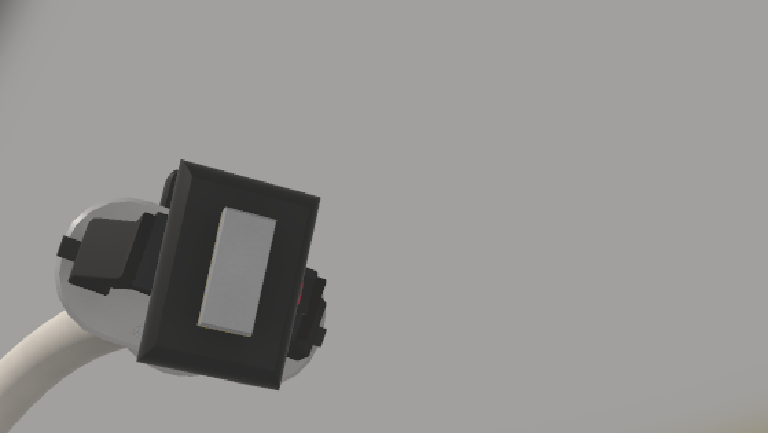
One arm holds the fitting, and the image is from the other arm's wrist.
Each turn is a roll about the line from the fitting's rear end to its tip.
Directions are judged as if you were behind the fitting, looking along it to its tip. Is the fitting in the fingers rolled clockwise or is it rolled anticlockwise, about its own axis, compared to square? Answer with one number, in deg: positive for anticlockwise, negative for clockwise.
-6

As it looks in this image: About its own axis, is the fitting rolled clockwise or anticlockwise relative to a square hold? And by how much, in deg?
Anticlockwise, 6°

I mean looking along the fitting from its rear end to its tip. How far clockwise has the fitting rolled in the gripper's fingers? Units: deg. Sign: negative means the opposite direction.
6

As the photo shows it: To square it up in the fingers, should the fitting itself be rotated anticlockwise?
No
